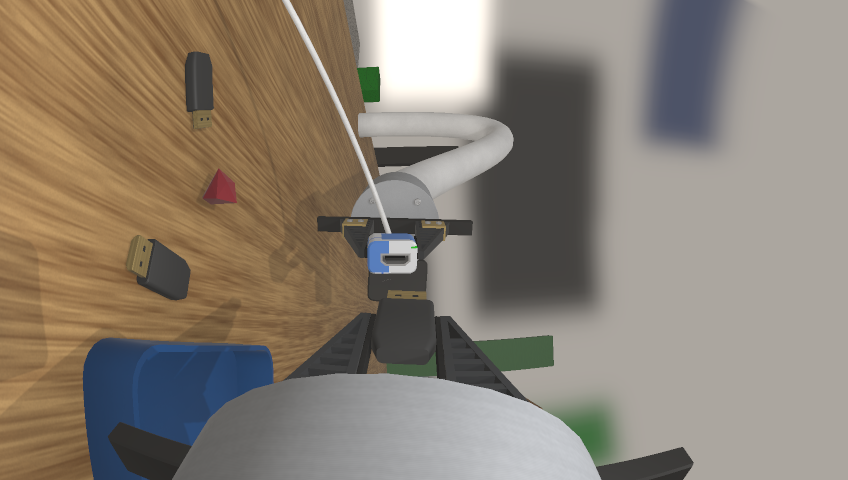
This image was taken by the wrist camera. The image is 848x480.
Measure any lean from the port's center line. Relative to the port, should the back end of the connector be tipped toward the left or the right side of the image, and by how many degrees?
Toward the right side, 7.6 degrees

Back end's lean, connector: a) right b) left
b

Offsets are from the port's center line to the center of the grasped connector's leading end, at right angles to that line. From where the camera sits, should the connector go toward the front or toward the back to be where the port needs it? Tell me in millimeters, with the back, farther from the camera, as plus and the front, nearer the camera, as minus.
+10 mm

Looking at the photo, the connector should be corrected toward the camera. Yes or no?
No

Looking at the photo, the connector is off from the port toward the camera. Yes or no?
Yes
